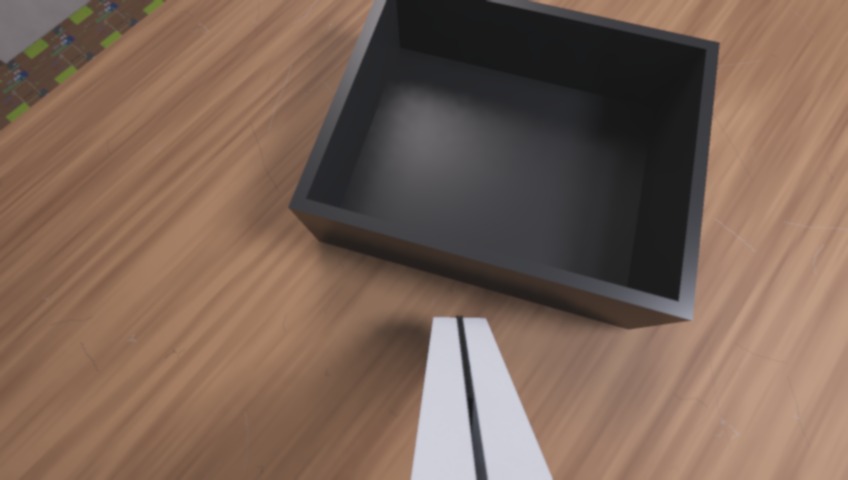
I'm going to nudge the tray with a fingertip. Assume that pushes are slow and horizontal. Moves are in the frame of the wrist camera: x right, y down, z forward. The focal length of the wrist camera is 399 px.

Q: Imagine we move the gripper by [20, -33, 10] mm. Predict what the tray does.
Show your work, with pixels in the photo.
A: The push goes from [458, 332] to [514, 228].
In the photo, it goes mostly up.
The center of mass is at [504, 155]. Projected to the push's height, it's at [505, 151].
The push's line passes right of the center of mass.
Pushing up, right of the center of mass, turns it counterclockwise.
Answer: It slides, and turns counterclockwise by about 10° (seen from above).

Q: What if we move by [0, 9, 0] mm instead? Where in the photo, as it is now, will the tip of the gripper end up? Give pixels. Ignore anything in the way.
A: [458, 361]

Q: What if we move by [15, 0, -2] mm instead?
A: [507, 333]

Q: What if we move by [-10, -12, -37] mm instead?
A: [428, 316]

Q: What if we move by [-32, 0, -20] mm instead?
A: [342, 349]
